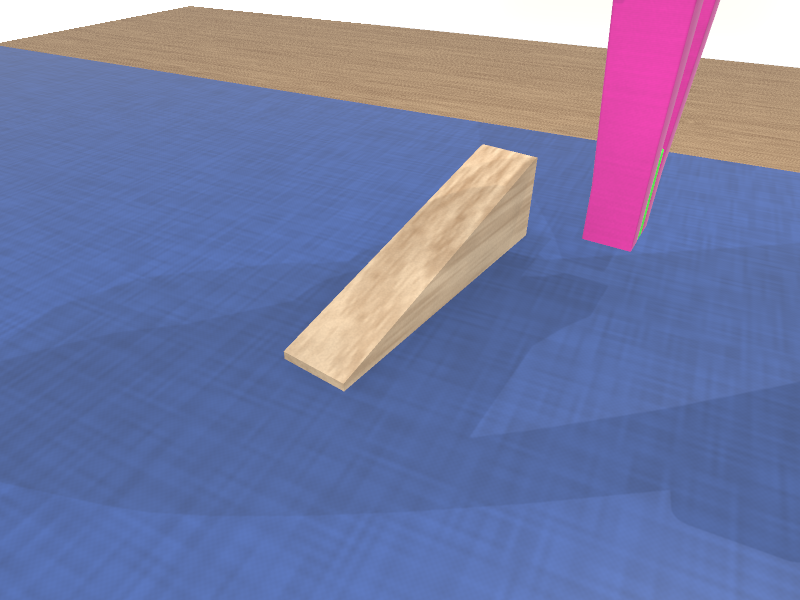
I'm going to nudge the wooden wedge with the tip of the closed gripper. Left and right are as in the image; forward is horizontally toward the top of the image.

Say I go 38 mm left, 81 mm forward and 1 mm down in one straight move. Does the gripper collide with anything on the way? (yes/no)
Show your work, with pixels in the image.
Path of the gripper's tip: (614, 231) to (479, 150)
Height above the table: 23 mm to 22 mm
After 37 mm, a finger hits the wooden wedge at (535, 166).
Answer: yes
